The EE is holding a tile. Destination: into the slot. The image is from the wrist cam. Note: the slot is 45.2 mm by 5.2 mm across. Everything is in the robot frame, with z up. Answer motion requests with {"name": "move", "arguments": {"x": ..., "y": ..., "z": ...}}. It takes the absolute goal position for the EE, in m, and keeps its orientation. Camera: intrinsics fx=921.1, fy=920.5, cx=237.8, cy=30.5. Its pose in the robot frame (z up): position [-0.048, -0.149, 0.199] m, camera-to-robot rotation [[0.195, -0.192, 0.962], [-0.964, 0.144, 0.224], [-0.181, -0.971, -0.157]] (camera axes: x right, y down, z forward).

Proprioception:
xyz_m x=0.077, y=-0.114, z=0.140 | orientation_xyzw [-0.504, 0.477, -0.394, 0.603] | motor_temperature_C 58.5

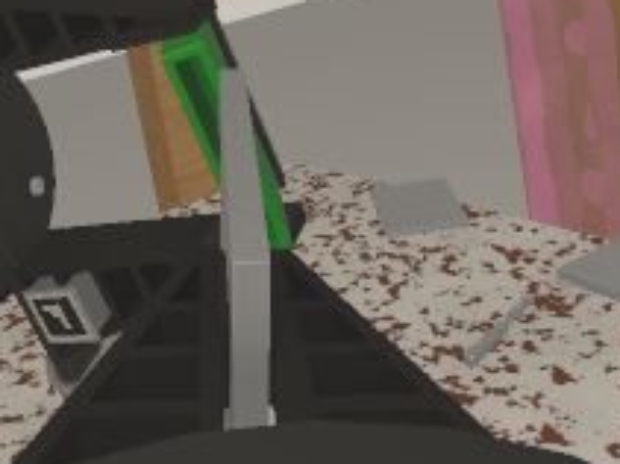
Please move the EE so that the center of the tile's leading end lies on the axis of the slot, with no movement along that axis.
{"name": "move", "arguments": {"x": 0.077, "y": -0.114, "z": 0.140}}
